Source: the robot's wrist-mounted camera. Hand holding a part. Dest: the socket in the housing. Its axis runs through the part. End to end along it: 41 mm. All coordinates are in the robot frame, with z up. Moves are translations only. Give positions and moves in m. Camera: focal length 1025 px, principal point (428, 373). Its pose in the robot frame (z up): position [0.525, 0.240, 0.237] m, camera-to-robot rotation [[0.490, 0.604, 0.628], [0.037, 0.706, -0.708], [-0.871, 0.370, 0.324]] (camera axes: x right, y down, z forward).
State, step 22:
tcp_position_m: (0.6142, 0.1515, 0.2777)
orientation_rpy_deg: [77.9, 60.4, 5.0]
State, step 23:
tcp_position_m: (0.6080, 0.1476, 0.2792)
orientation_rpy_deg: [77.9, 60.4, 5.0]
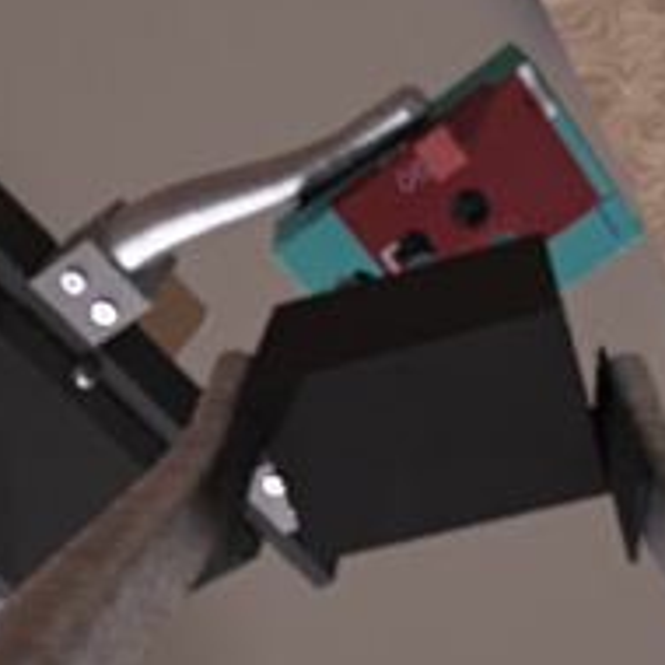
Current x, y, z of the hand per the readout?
(0.6080, 0.1476, 0.2792)
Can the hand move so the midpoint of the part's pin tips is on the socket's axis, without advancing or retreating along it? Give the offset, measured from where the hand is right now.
(0.0066, 0.0017, 0.0004)
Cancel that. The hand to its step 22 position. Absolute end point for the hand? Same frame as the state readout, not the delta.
(0.6142, 0.1515, 0.2777)
